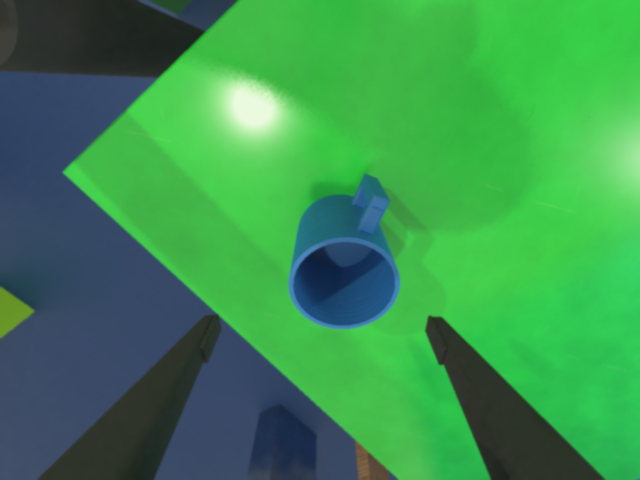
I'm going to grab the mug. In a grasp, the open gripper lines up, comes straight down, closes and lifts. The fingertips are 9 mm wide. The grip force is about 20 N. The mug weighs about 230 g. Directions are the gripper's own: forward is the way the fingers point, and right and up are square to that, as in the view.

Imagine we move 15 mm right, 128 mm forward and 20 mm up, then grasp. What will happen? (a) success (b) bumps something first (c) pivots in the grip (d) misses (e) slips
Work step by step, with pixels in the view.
Open fingertips: (285, 186) and (399, 187)
Their height above the table: 44 mm
Way in: clear.
The fingers overlap it by 34 mm from their tips.
Width at the pads: 12 mm
Once gripped, the pads press on it head-on.
Weight: about 230 g
Center of mass: (343, 246), 59 mm horizontally from the middle of where it's gripped
The pads can hold that.
Answer: a

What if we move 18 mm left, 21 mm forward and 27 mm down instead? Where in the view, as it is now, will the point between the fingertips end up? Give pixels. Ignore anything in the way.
(289, 334)

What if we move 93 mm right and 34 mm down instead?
(517, 378)
